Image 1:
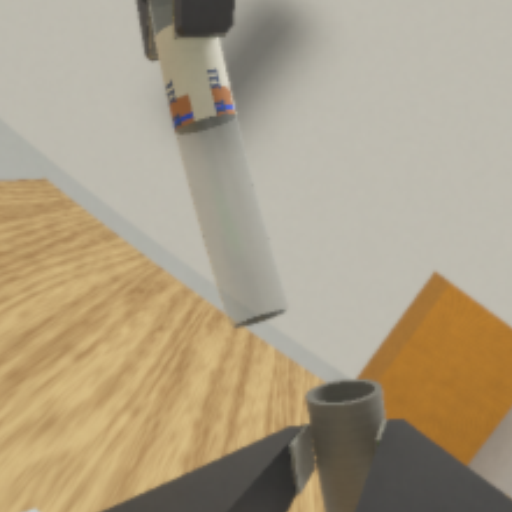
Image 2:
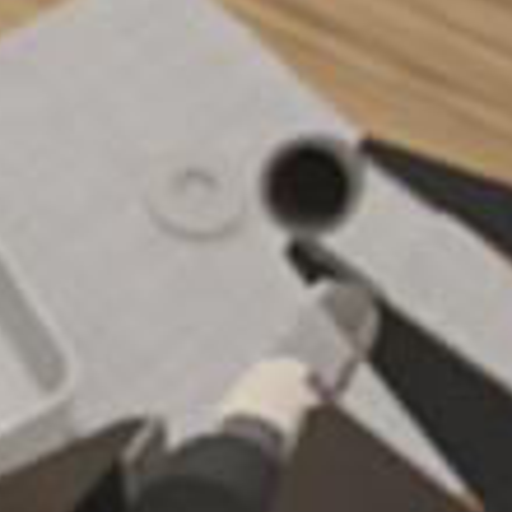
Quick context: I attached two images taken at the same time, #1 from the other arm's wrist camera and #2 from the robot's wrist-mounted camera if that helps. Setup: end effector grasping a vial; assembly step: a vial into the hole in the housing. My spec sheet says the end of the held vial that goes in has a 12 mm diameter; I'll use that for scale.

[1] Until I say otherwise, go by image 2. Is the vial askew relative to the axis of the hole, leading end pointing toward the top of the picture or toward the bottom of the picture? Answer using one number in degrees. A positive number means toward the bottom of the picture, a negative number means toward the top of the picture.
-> -7.7
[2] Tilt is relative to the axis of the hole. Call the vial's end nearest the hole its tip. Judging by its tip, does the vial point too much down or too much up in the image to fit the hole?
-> up
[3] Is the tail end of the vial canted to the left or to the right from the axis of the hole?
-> Left
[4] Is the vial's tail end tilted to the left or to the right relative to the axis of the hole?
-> Left
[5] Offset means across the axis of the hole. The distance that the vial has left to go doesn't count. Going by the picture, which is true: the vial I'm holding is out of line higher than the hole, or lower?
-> lower
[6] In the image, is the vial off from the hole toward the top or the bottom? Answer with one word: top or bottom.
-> bottom
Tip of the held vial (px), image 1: (260, 318)
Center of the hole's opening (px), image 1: (343, 391)
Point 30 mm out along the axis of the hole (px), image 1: (327, 252)
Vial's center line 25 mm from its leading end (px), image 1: (222, 189)
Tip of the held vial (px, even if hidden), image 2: (337, 318)
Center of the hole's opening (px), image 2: (308, 186)
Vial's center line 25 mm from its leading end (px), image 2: (304, 372)
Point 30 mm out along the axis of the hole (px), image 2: (294, 197)
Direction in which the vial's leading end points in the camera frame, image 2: [0.01, -0.15, 0.99]
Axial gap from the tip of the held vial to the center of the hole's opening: 20 mm
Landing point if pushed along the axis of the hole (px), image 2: (343, 300)
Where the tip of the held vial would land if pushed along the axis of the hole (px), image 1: (275, 420)
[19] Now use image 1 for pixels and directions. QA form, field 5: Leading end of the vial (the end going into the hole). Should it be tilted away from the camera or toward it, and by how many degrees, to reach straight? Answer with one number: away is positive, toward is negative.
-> 4.1°
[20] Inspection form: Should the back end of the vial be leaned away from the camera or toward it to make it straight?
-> The back end should be leaned 4.1° toward the camera.
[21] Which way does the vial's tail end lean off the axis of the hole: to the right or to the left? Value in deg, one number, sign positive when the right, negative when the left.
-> -10.2
